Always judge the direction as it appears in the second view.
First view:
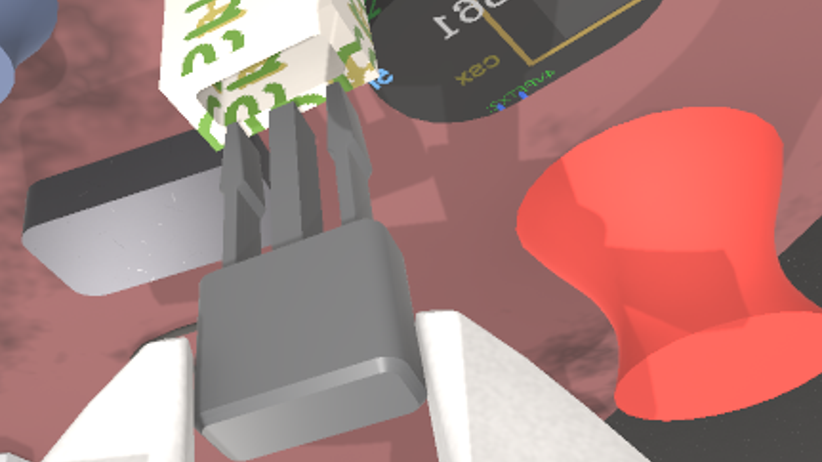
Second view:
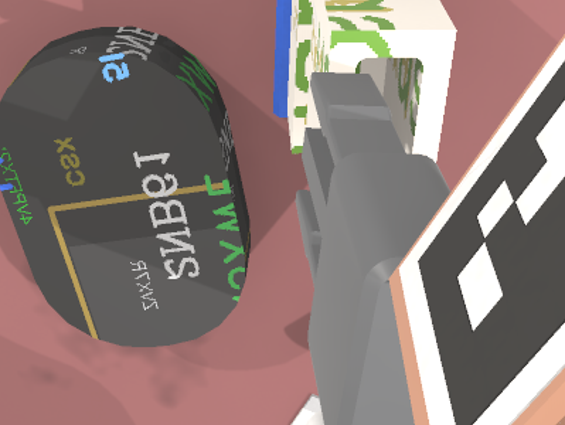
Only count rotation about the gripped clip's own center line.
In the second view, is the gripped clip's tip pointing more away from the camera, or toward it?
Away

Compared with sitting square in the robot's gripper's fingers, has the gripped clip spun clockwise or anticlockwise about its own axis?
Anticlockwise

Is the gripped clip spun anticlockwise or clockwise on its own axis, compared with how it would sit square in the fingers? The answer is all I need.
Anticlockwise
